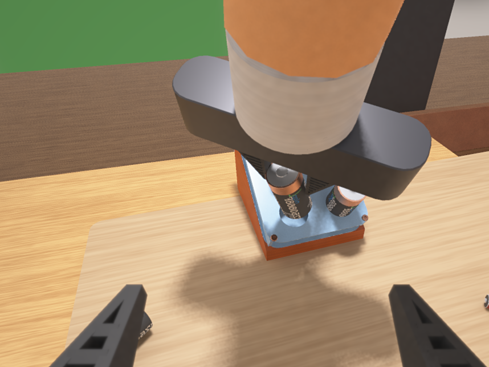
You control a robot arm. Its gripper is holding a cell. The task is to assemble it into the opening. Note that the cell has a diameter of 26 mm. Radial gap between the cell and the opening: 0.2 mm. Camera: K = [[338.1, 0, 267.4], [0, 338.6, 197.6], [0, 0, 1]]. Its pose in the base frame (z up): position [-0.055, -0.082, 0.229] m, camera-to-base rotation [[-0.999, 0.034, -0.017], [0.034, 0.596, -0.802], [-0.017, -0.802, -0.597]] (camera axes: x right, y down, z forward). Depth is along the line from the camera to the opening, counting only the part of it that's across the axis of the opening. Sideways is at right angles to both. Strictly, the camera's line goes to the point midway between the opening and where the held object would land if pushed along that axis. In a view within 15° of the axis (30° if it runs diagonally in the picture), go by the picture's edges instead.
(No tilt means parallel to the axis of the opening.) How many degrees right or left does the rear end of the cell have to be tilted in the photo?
24° right.

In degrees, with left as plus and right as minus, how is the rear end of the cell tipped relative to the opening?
+24°

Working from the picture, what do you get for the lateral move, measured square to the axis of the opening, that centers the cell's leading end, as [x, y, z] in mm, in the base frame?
[-1.0, -0.3, 0.0]

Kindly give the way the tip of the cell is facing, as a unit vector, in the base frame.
[-0.27, -0.36, -0.89]

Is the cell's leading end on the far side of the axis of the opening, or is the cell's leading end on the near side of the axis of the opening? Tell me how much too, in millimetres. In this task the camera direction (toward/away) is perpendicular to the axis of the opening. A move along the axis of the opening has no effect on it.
1 mm to the near side

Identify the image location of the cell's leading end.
(296, 205)

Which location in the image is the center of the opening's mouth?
(293, 212)

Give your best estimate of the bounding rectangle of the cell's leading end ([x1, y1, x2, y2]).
[281, 192, 312, 219]

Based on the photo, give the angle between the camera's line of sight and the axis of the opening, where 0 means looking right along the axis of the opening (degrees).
25

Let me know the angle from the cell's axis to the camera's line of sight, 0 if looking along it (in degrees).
31

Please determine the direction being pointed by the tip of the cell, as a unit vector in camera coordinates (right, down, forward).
[0.28, 0.49, 0.83]

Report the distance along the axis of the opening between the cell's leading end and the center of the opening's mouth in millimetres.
17 mm

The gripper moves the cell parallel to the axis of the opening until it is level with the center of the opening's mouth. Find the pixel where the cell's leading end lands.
(292, 212)

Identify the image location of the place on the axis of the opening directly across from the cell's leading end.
(297, 205)
